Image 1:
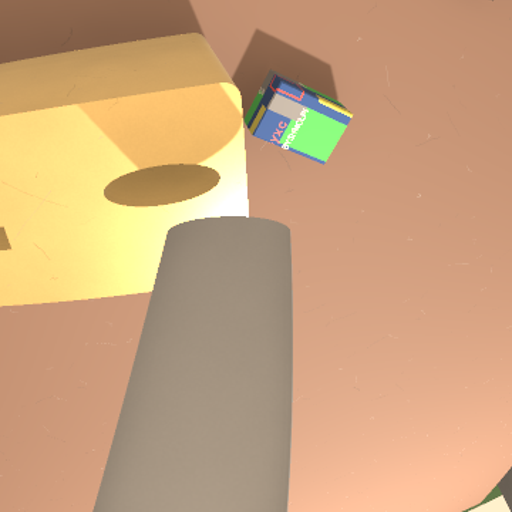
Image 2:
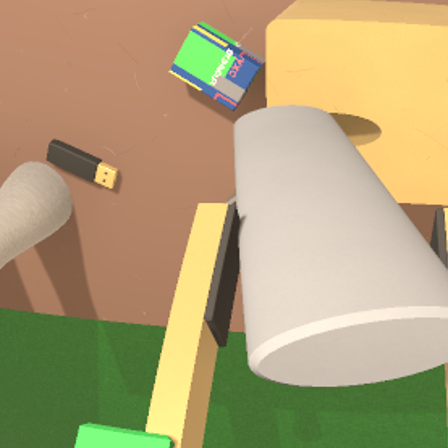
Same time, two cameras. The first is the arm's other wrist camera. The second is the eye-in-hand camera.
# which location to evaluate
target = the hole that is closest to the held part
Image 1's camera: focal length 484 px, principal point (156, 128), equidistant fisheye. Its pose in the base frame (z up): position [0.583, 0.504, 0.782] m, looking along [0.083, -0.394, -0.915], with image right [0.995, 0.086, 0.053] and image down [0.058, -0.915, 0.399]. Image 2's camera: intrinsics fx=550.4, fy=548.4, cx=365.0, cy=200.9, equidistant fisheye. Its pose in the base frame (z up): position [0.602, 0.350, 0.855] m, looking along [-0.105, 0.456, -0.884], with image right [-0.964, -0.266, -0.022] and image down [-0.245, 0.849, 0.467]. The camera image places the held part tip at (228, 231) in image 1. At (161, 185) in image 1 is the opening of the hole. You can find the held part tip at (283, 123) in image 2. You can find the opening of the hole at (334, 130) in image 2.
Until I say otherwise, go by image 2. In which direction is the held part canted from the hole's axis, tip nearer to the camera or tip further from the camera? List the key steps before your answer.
Tip at (283, 123)
50 mm back along its center line: (300, 166)
If it were straight, that would be at (255, 183)
The difference has a component of 26.2 px nearer to the camera
At about 3.18 px/mm, that's 26.2 / 3.18 = 8.2 mm
Its back end leans asin(8.2 / 50) = 9° that way, so its tip points further from the camera
Answer: further

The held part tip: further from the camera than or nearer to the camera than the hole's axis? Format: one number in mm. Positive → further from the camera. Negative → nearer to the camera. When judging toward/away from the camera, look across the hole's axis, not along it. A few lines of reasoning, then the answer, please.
Image 2: tip at (283, 123), hole at (334, 130)
Image 1: tip at (228, 231), hole at (161, 185)
Let g be the gap along the axis, d the offset away from image 2's camera, and s the offset to the right in image 2
s ≈ -19.2 mm
In image 2 it looks 1.2 mm out along the axis: 0.36 g + 0.93 d + 0.11 s = 1.2
In image 1 it looks 15.8 mm out along the axis: 0.51 g - 0.83 d - 0.23 s = 15.8
Solving: g = 17.3 mm, d = -3.1 mm
Answer: -3.1

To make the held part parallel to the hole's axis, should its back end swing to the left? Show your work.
Tip at (283, 123)
50 mm back along its center line: (300, 166)
If it were straight, that would be at (255, 183)
The difference has a component of 37.7 px to the right
At about 3.56 px/mm, that's 37.7 / 3.56 = 10.6 mm
Its back end leans asin(10.6 / 50) = 12° that way, so its tip points to the left
Answer: yes
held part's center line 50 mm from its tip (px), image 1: (210, 379)
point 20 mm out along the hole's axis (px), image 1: (166, 221)
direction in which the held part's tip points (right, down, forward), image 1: [0.18, -0.51, 0.84]
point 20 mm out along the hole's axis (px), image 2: (330, 149)
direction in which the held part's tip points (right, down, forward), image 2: [-0.23, -0.38, 0.90]
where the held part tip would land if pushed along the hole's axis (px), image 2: (290, 108)
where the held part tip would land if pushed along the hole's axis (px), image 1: (218, 200)
